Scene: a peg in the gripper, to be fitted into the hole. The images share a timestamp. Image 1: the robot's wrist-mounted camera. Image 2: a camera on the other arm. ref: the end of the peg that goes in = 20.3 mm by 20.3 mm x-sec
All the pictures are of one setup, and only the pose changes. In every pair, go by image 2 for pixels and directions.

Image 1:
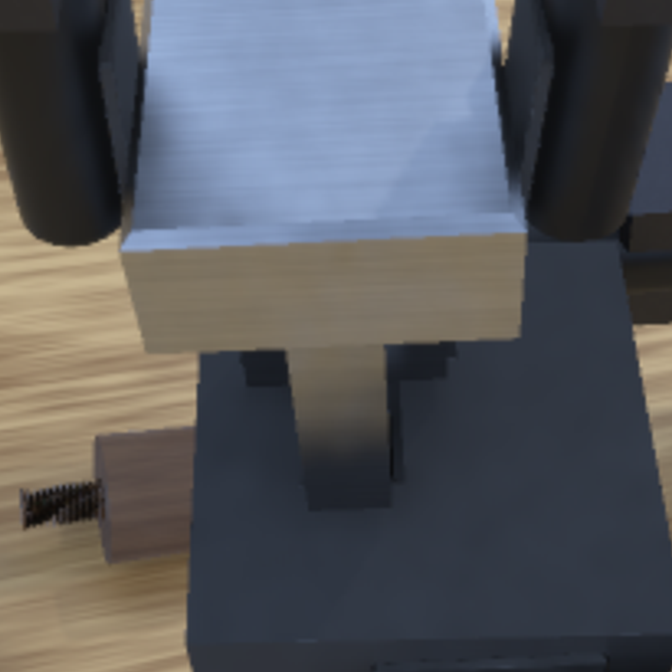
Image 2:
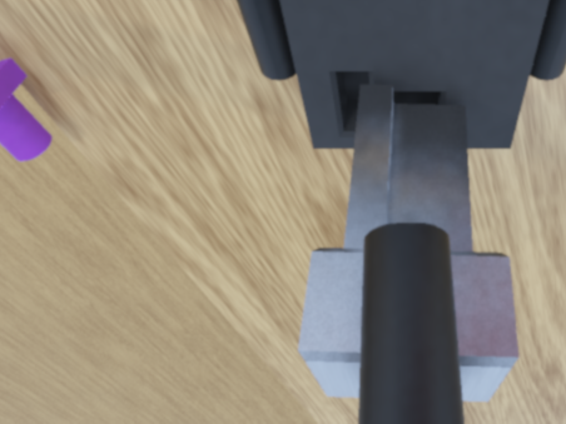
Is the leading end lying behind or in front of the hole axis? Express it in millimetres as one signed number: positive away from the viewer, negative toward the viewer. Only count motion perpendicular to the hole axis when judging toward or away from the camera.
0.3
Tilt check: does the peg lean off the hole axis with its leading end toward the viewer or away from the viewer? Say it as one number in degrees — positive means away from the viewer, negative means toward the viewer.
-2.0

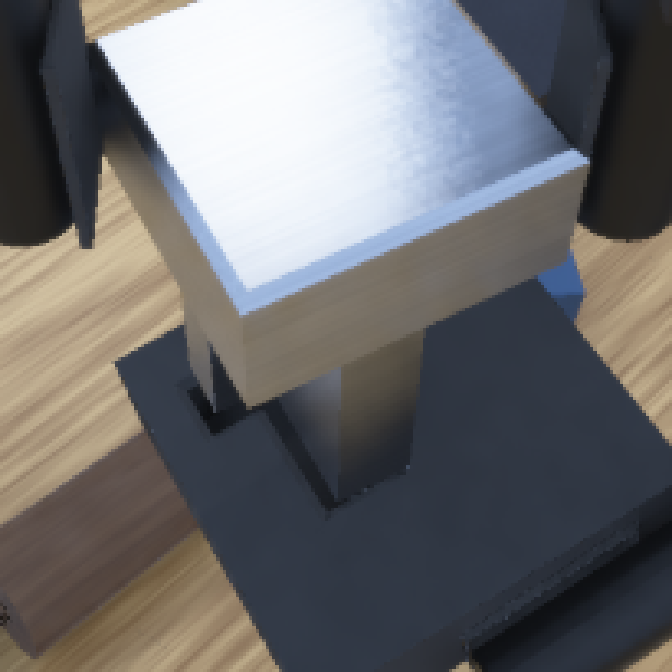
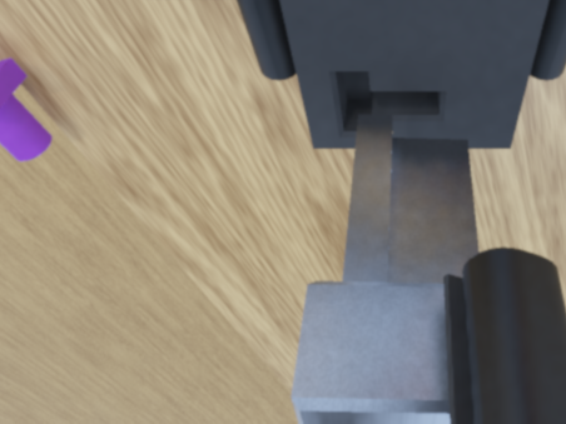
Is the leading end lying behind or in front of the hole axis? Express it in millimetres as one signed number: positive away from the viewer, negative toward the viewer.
-0.2
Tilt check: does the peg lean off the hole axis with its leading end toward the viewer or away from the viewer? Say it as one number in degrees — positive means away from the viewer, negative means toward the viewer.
6.6

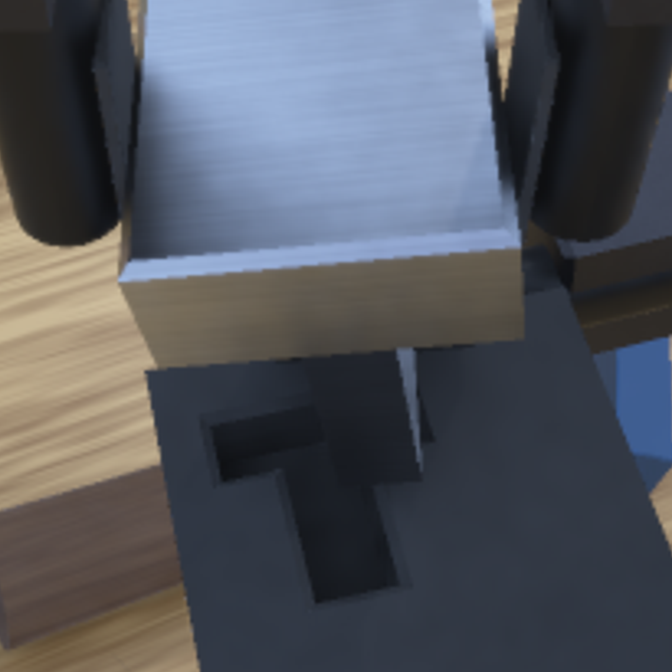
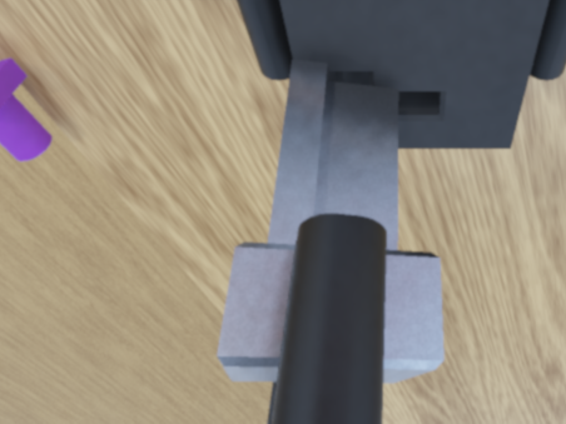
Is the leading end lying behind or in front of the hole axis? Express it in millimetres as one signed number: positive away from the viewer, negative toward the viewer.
-6.0
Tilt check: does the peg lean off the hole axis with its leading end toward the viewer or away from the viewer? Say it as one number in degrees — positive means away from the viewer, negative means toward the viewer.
-8.1
